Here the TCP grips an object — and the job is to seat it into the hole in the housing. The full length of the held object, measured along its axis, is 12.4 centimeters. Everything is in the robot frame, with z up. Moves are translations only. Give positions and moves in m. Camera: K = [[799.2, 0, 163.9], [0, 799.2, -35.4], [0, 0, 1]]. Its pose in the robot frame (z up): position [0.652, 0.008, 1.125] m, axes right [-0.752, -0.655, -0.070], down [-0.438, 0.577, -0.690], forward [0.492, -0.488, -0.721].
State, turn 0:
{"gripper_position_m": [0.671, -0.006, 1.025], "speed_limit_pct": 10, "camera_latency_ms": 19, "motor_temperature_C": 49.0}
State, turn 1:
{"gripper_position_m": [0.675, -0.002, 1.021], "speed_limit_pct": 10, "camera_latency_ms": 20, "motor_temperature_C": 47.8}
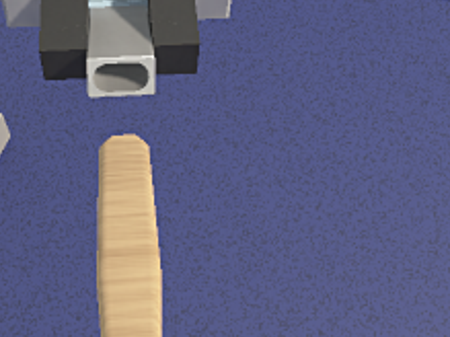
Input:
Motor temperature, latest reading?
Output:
47.8 C
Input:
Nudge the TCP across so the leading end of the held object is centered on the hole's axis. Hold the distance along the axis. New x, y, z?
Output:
[0.675, -0.002, 1.021]
